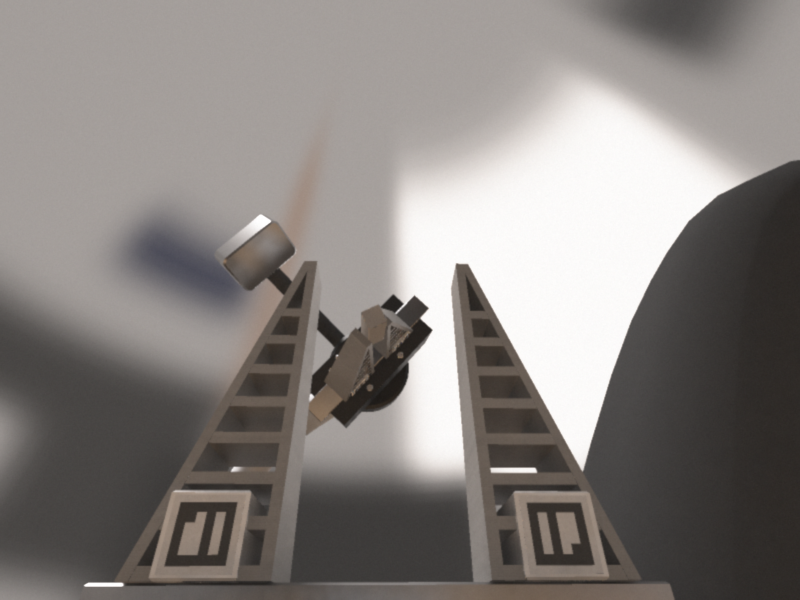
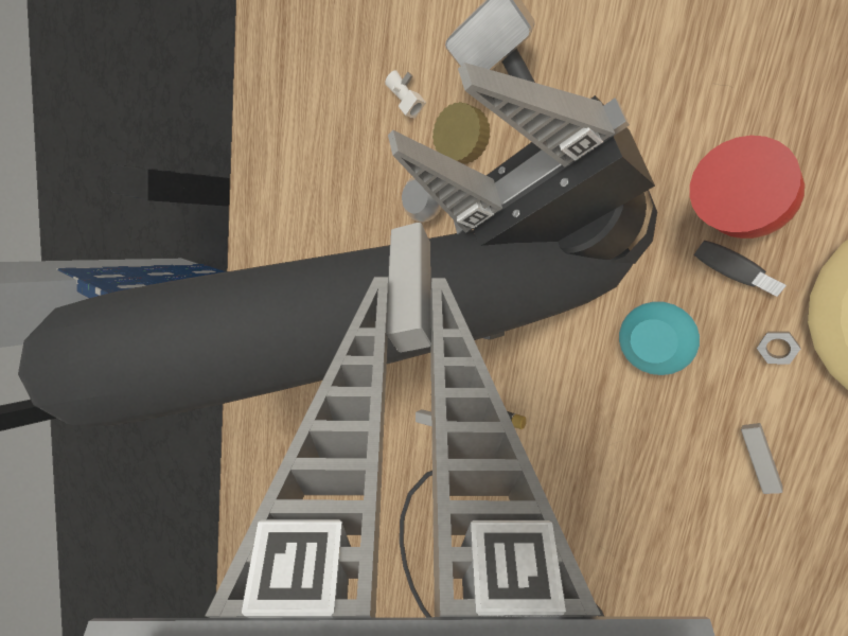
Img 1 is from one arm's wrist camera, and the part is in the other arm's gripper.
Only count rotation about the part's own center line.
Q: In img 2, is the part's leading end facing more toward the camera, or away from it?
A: away

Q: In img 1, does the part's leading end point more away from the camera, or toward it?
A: toward

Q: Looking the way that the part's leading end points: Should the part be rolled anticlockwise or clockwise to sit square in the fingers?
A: clockwise
